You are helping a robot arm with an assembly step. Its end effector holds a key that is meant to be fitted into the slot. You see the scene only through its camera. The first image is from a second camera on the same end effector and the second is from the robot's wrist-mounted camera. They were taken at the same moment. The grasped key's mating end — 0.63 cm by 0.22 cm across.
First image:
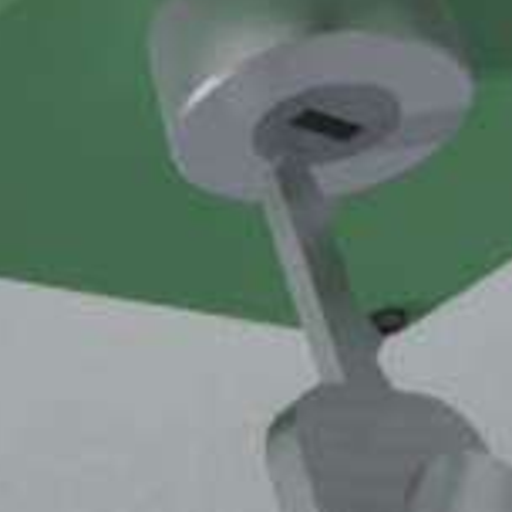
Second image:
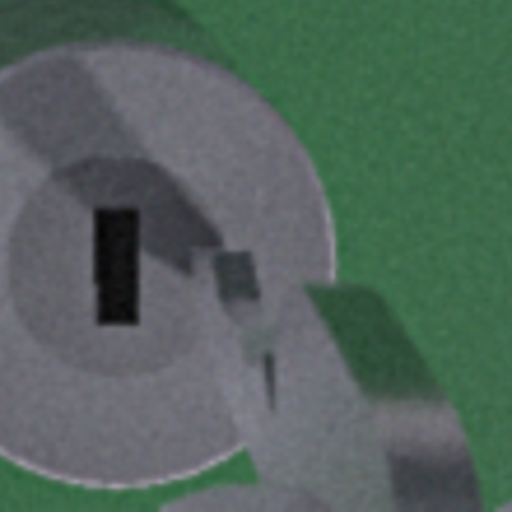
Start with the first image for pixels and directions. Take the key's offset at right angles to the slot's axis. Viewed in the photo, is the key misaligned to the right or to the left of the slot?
Left
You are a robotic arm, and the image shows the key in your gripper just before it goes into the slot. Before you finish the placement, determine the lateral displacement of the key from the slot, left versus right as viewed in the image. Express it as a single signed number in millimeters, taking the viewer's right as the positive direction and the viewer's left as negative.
-4 mm
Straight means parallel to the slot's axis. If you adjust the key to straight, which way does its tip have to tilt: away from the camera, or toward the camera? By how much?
Toward the camera, 3 degrees
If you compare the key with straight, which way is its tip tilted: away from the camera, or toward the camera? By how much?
Away from the camera, 3 degrees
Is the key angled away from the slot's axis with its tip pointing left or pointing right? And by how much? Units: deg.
left, 4°
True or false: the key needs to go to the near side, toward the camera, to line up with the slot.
True
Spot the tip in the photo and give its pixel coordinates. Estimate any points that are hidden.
(285, 160)
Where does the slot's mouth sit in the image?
(327, 125)
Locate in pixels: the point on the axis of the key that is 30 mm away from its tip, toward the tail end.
(395, 481)
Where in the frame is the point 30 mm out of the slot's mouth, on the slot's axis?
(420, 463)
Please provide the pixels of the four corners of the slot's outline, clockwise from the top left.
(286, 123), (308, 107), (366, 126), (345, 142)
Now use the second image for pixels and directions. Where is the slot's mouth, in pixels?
(116, 265)
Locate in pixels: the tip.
(212, 265)
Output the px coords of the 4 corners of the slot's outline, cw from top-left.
(93, 205), (139, 205), (140, 326), (94, 326)
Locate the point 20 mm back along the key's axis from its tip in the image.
(297, 444)
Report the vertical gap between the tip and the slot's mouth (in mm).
0 mm
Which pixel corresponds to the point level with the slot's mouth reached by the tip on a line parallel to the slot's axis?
(211, 263)
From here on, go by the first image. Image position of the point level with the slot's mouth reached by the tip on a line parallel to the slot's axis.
(284, 158)
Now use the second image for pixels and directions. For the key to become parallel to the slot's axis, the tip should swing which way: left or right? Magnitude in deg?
left, 5°
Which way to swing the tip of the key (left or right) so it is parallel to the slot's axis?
left
